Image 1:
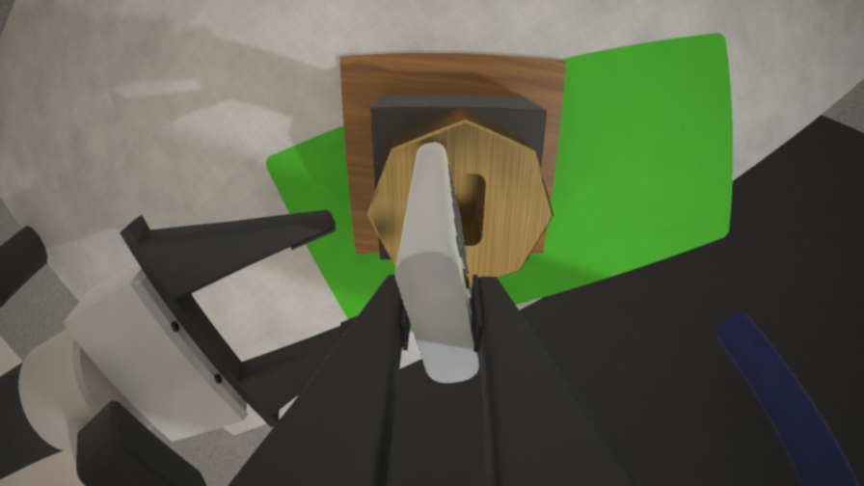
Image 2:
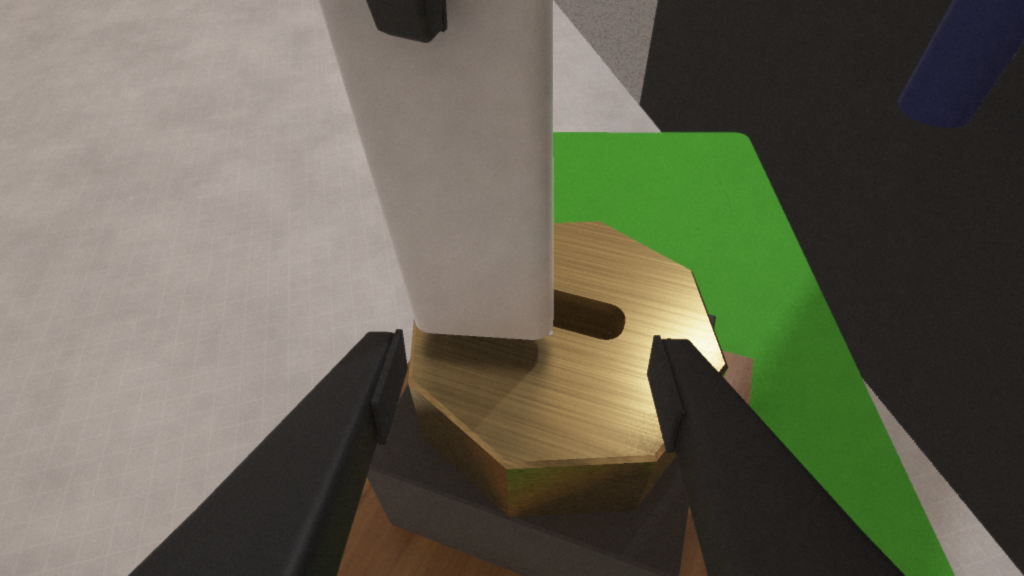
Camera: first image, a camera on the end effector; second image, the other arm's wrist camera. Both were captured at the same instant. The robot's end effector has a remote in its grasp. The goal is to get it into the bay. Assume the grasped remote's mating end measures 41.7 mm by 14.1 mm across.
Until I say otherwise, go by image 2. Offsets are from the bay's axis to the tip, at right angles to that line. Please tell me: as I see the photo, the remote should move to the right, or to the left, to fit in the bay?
To the right
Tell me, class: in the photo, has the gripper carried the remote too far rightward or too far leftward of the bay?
It has carried it too far leftward.
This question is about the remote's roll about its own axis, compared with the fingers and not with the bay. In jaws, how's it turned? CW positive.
-13°
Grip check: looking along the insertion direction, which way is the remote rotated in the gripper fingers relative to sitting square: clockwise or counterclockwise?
Counterclockwise
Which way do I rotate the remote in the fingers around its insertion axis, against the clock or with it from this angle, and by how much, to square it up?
With the clock, 13°
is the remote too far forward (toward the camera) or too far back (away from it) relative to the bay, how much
too far forward, 10.5 mm
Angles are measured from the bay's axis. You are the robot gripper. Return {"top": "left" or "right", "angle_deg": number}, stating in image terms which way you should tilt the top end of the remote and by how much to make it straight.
{"top": "right", "angle_deg": 3}
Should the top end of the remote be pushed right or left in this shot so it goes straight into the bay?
Right.
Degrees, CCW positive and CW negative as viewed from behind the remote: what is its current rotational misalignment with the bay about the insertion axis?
13°
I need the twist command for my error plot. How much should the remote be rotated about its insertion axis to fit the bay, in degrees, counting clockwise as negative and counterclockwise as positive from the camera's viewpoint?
-13°
